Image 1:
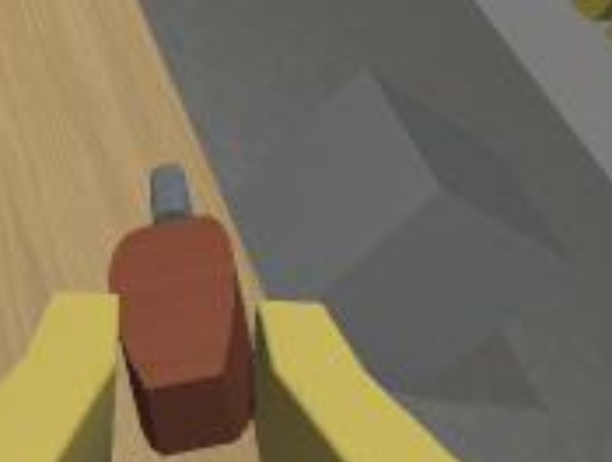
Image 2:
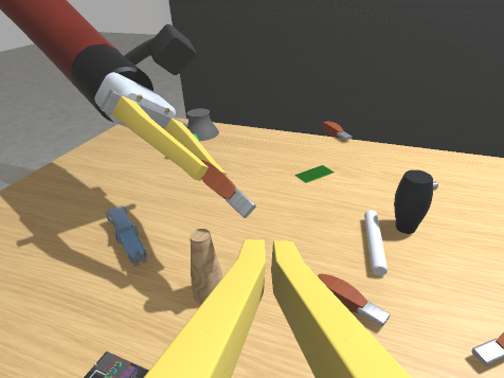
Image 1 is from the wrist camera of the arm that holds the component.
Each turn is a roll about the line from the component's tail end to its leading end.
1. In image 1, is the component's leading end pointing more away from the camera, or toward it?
away

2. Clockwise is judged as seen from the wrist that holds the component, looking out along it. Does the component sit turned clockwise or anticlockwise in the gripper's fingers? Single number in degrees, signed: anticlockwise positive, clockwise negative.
15

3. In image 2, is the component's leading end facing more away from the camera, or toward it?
toward
